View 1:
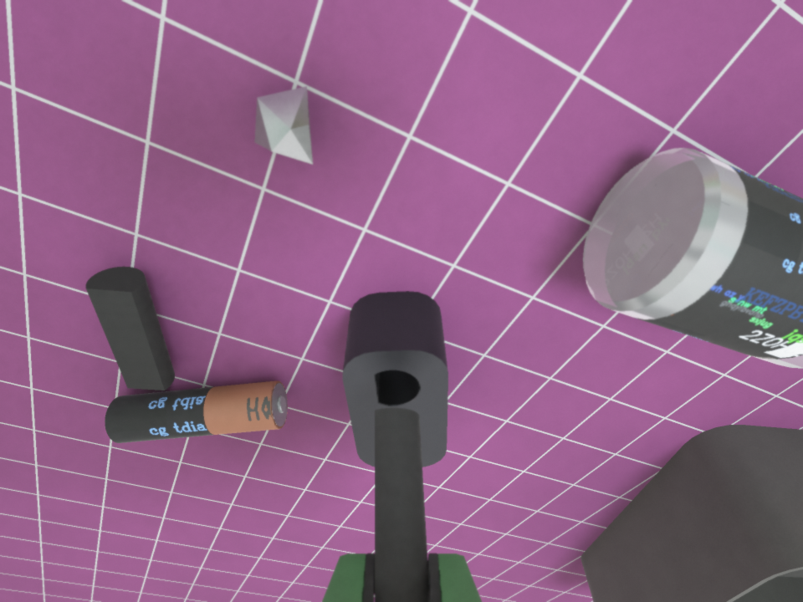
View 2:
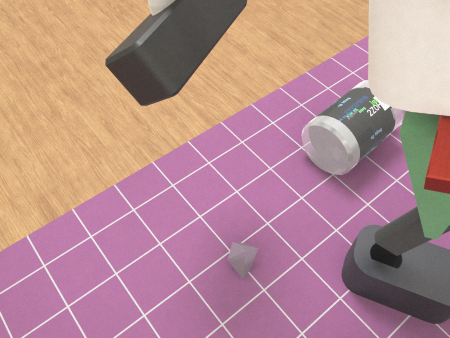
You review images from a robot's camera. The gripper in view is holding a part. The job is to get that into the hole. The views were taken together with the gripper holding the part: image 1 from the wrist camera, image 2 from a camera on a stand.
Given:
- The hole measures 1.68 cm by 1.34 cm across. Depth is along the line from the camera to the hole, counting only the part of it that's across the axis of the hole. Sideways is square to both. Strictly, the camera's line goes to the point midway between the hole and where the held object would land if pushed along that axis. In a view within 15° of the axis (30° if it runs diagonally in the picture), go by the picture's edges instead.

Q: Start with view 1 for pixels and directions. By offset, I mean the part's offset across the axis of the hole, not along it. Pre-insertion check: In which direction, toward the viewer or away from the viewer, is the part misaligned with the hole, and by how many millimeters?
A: Toward the viewer, 3.5 mm
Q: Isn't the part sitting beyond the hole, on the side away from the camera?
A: No
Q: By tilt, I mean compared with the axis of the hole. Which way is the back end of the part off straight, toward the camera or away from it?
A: Away from the camera, by 17°.
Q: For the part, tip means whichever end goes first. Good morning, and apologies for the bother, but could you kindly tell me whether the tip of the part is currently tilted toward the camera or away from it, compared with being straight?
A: Toward
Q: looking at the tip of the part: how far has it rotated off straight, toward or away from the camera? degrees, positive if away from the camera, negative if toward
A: -17°
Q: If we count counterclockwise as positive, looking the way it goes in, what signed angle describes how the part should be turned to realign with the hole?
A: 3°
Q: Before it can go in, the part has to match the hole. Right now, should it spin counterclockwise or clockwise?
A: counterclockwise
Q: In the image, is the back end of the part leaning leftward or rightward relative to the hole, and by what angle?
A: Rightward, 2°
